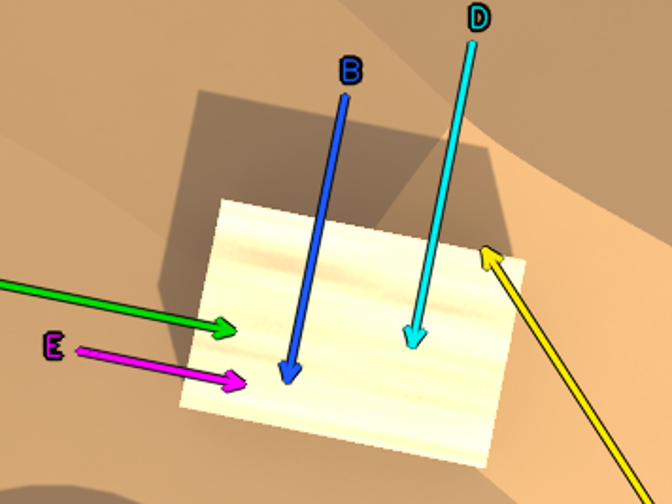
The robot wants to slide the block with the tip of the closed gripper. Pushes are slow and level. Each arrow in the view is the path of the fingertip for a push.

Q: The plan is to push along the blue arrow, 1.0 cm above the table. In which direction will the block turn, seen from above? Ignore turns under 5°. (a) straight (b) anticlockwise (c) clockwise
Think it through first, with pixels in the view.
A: The push goes from (345, 96) to (287, 380).
In the view, it goes mostly down.
The center of mass is at (352, 335).
The push's line passes left of the center of mass.
Pushing down, left of the center of mass, turns it counterclockwise.
Answer: b
